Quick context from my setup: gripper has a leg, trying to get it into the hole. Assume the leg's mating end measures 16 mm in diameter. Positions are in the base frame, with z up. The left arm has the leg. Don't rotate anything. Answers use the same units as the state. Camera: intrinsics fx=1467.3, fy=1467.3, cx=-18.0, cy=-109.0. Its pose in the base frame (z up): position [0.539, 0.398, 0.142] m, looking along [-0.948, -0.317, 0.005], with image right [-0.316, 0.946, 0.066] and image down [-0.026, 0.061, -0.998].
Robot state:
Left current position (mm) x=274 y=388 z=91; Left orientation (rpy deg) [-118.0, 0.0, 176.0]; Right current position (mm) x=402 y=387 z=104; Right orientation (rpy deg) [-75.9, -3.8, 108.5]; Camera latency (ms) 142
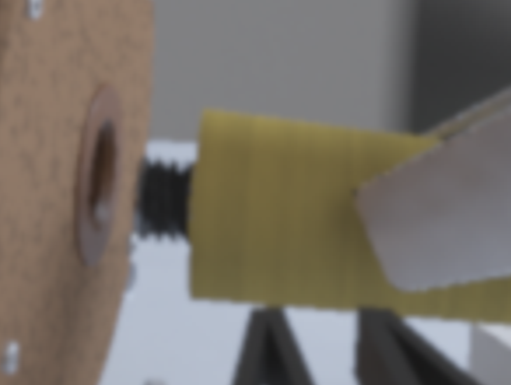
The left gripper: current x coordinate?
274
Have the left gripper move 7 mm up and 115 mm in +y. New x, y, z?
x=274 y=503 z=98
